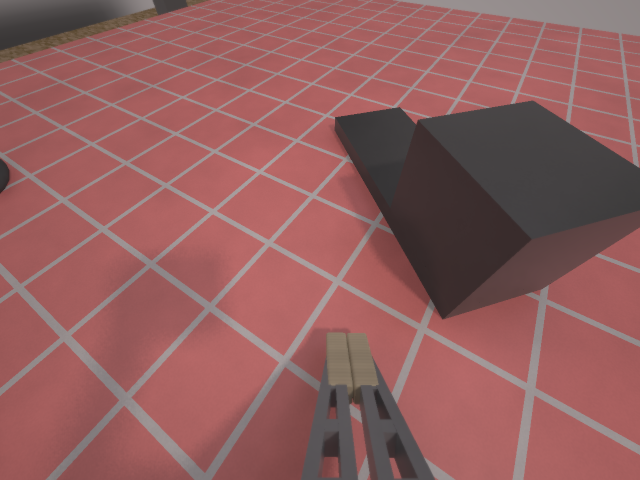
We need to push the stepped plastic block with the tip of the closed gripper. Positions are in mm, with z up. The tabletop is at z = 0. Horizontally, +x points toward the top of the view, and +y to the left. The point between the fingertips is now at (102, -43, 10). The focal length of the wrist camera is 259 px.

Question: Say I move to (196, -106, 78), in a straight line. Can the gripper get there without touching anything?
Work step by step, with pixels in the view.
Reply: Path of the gripper's tip: (345, 340) to (495, 61)
Height above the table: 10 mm to 78 mm
After 62 mm, a finger hits the stepped plastic block at (437, 201).
Answer: No.

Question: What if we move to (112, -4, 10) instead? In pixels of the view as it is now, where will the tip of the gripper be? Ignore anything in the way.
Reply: (257, 317)
